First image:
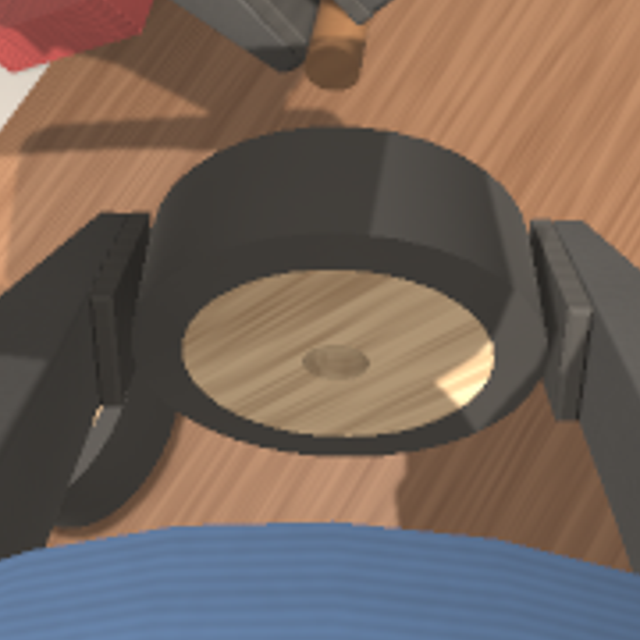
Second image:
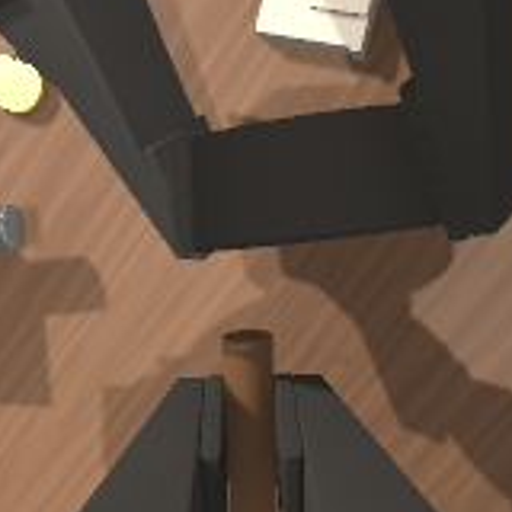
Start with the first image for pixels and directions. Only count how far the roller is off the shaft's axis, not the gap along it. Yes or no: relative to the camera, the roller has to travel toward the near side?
Yes
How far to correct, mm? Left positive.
5 mm
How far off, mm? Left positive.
-5 mm
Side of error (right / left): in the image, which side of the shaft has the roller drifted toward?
Right
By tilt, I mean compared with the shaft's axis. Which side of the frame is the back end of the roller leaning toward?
Right
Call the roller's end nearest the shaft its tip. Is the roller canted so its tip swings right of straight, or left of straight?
Left
